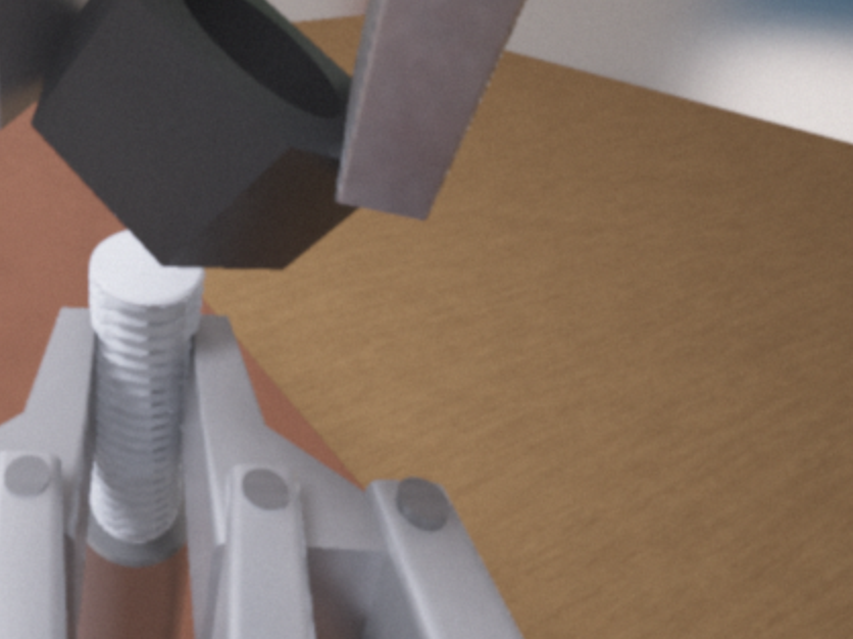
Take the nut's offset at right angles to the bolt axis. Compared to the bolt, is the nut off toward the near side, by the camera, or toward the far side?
Toward the near side, 16 mm.

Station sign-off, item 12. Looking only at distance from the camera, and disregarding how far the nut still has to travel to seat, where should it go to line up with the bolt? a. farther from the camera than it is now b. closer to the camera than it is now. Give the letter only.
a

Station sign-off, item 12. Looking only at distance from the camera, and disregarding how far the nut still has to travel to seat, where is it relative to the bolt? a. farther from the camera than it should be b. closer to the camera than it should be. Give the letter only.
b

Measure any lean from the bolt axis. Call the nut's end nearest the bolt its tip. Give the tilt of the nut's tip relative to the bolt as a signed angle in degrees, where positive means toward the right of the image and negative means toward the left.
-33°

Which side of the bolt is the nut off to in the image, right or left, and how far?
Right, 1 mm

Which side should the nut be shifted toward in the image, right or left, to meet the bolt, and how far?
Left, 1 mm

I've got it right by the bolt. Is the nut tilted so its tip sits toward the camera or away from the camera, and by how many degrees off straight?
Tip away from the camera, 5°

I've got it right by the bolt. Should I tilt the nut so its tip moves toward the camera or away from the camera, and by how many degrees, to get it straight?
Tip toward the camera, 5°

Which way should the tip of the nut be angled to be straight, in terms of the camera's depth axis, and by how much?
Toward the camera, 5°
